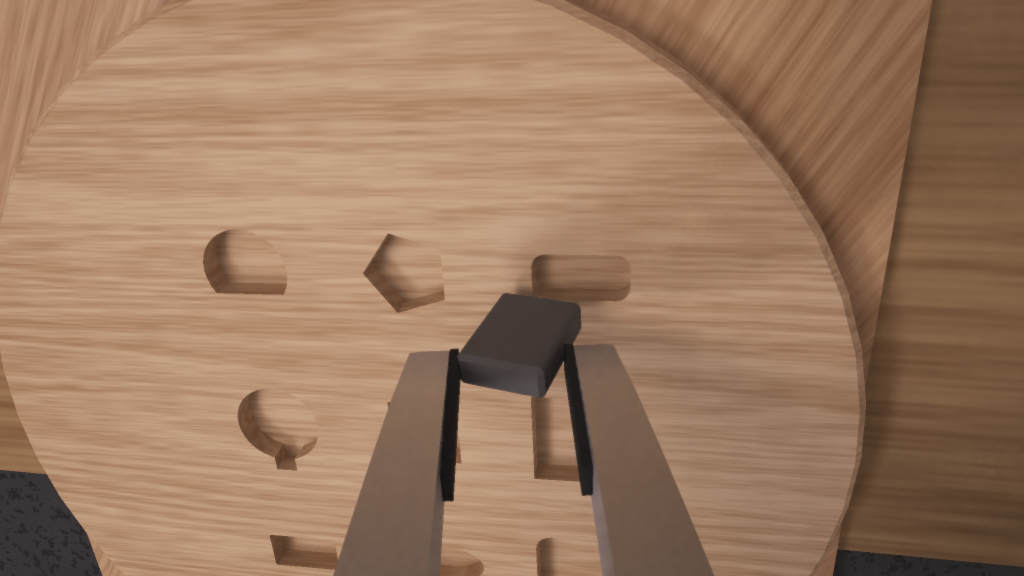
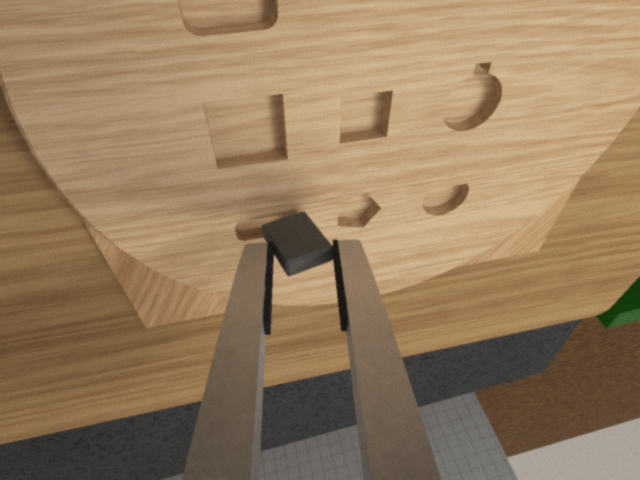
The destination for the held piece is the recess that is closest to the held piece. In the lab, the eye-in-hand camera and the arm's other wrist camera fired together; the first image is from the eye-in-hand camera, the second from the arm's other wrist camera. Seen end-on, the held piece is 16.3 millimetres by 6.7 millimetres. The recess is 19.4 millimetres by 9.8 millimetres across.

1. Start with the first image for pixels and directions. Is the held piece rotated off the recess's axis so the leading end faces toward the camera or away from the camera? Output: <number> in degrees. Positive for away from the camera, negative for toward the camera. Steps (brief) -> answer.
Leading end at [542, 309]
20 mm back along its center line: [503, 370]
If it were straight, that would be at [528, 361]
The difference has a component of 16.4 px away from the camera
At about 4.92 px/mm, that's 16.4 / 4.92 = 3.3 mm
Its tail end leans asin(3.3 / 20) = 9° that way, so its leading end points toward the camera
So: -9
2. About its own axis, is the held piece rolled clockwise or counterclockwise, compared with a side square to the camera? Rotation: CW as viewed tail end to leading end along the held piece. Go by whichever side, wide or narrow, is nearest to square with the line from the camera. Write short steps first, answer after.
Across its leading end, its midline runs from [508, 304] to [578, 315]
Square to the camera, that would run from [511, 289] to [573, 329]
So it's rolled about 30° counterclockwise
So: counterclockwise
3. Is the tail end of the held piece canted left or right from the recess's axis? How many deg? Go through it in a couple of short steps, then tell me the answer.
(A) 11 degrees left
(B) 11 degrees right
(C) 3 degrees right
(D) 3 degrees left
Leading end at [542, 309]
20 mm back along its center line: [503, 370]
If it were straight, that would be at [528, 361]
The difference has a component of 22.3 px left
At about 5.77 px/mm, that's 22.3 / 5.77 = 3.9 mm
Its tail end leans asin(3.9 / 20) = 11° that way, so its leading end points right
So: A
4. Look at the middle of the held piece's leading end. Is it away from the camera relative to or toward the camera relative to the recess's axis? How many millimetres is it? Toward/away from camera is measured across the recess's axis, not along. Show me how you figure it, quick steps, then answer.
The first image: leading end at [542, 309], recess at [580, 278]
The second image: leading end at [283, 223], recess at [262, 228]
Let g be the gap along the axis, d the offset away from the first image's camera, and s the offset to the right in the first image
s ≈ -5.9 mm
In the first image it looks 7.5 mm out along the axis: 0.41 g + 0.91 d + 0.04 s = 7.5
In the second image it looks -0.1 mm out along the axis: 0.7 g - 0.69 d - 0.18 s = -0.1
Solving: g = 4.7 mm, d = 6.4 mm
So: away, 6.4 mm
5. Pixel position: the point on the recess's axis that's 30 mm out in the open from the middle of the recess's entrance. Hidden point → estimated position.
[566, 353]
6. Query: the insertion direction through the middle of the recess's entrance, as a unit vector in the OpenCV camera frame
[0.16, -0.42, 0.89]
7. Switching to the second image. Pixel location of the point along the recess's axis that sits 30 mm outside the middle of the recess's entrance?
[276, 294]
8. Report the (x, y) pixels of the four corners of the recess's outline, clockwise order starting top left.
[233, 222], [288, 213], [290, 233], [237, 242]
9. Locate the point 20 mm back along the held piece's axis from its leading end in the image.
[308, 258]
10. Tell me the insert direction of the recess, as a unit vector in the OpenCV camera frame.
[-0.23, -0.71, 0.67]
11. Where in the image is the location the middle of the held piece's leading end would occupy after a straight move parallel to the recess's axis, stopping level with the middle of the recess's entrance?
[281, 214]
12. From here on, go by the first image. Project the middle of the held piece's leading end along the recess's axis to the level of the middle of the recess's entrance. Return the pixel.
[545, 299]
